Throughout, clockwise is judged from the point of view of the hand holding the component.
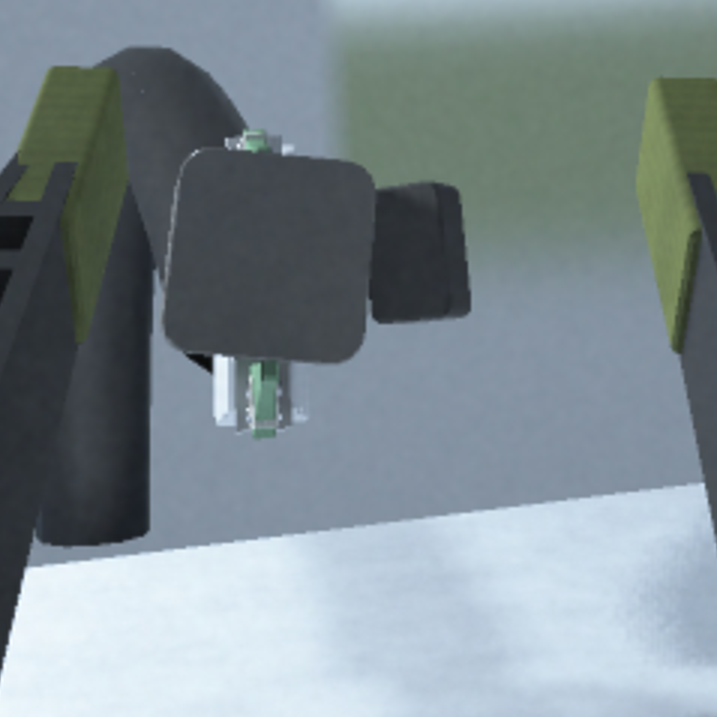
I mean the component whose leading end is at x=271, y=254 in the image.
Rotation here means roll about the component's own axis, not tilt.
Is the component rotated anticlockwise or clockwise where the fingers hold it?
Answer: anticlockwise
